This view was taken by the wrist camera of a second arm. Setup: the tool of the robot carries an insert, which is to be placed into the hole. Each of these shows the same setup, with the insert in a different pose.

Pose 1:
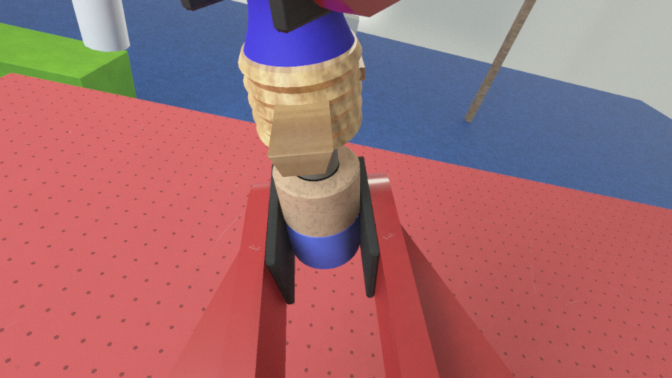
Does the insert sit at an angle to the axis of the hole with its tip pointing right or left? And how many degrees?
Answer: 0°

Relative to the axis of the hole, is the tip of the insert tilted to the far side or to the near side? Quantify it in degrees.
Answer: 0°

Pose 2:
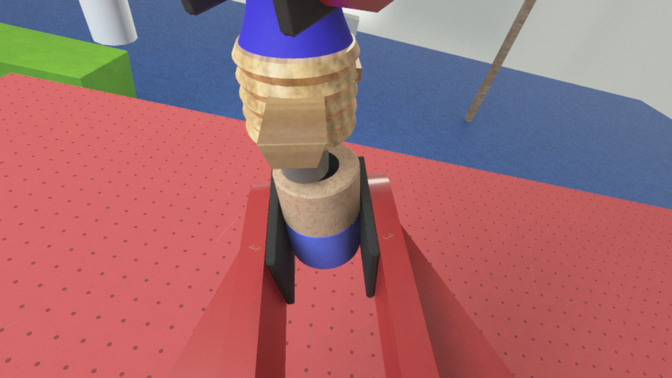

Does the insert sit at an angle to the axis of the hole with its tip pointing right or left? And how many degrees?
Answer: Left, 5°

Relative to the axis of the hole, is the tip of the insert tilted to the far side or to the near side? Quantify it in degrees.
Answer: Near side, 3°

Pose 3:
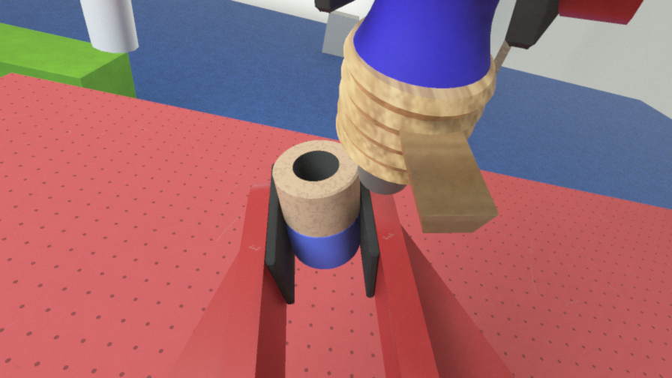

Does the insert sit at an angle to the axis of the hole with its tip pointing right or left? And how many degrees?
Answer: Left, 8°

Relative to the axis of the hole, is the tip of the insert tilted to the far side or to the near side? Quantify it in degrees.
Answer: Far side, 7°

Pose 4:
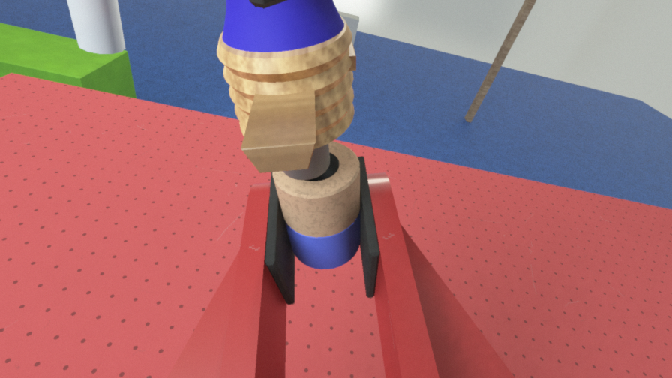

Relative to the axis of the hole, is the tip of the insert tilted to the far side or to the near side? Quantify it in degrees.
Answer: Near side, 1°

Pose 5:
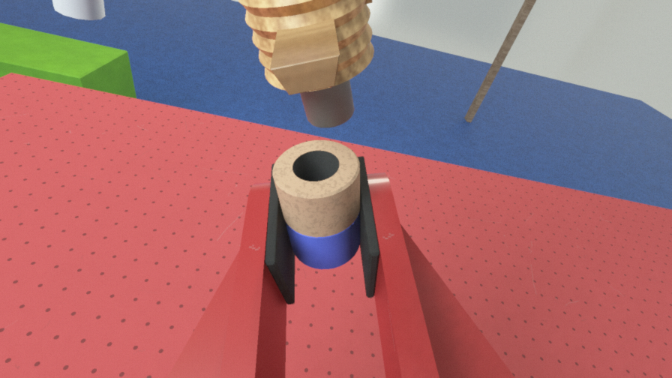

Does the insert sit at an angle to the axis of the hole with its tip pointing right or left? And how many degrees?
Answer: Right, 7°

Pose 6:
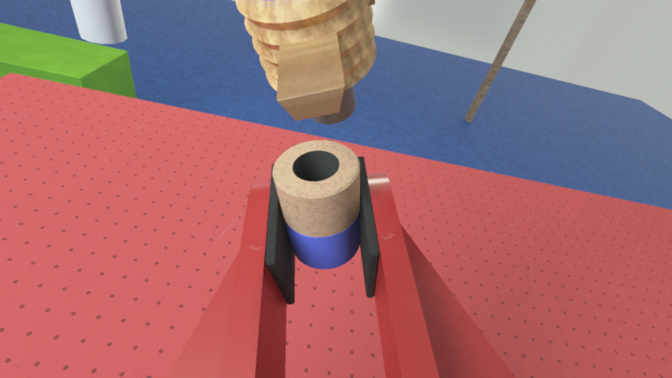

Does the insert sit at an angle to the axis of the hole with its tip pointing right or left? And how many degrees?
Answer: Right, 8°

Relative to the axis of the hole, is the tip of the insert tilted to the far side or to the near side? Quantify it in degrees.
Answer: Far side, 8°

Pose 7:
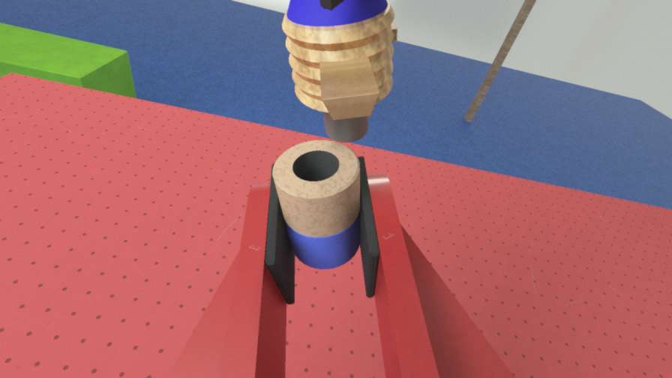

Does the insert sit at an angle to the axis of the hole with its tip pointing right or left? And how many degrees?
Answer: Right, 2°

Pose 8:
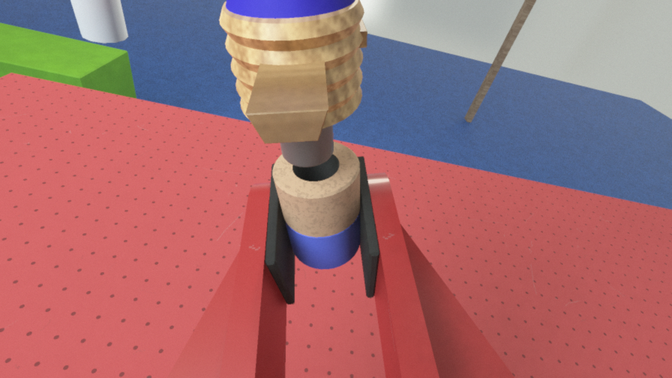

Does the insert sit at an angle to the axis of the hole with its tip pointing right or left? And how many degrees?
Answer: Left, 2°

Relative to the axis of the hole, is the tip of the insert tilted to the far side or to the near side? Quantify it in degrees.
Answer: Near side, 2°
